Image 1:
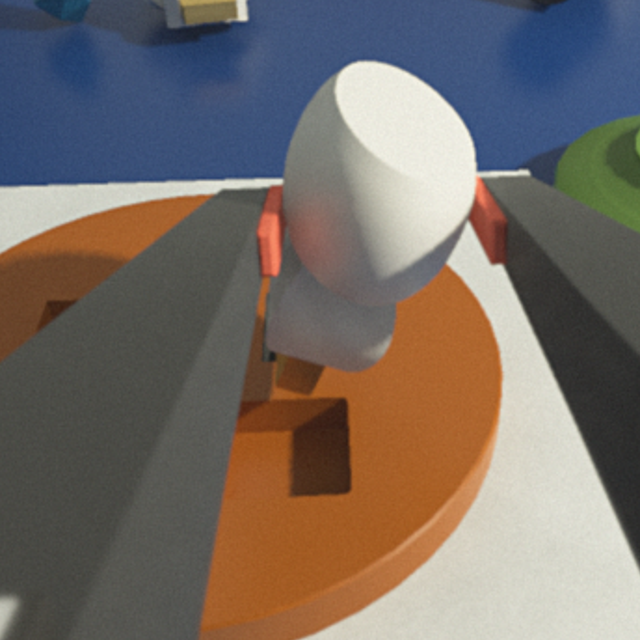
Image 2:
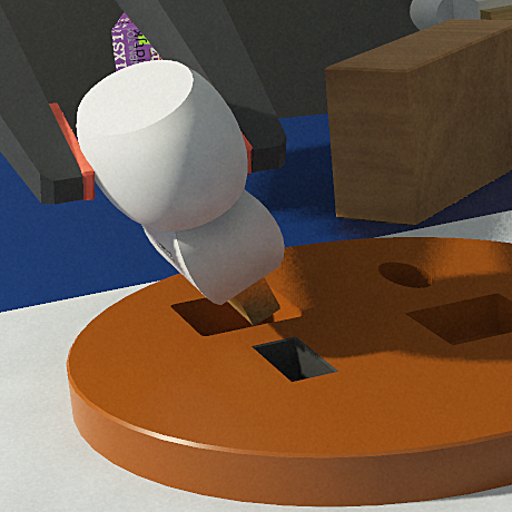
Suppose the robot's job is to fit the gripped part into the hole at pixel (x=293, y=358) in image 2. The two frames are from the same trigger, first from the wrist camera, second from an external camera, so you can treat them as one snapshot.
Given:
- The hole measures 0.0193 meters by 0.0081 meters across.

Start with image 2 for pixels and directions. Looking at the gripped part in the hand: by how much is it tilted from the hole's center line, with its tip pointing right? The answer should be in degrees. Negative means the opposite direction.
+21
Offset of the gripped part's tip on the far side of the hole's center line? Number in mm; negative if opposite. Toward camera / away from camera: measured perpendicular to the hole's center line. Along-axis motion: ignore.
+14.6
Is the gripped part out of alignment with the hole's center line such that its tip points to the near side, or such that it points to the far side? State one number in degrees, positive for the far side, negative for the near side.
+10
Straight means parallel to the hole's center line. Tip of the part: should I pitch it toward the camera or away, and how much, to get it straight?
Toward, 10°
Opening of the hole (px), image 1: [287, 324]
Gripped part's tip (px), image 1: [292, 359]
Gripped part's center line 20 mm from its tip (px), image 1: [336, 265]
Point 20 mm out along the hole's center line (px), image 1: [279, 234]
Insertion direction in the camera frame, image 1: [0.00, 0.75, 0.66]
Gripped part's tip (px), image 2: [251, 303]
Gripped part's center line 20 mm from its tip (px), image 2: [202, 216]
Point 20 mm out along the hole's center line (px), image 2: [284, 251]
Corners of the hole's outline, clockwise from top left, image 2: [253, 346], [294, 337], [336, 371], [292, 381]
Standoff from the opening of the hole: 5.9 mm
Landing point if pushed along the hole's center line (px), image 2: [254, 333]
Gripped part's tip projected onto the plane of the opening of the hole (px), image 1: [295, 384]
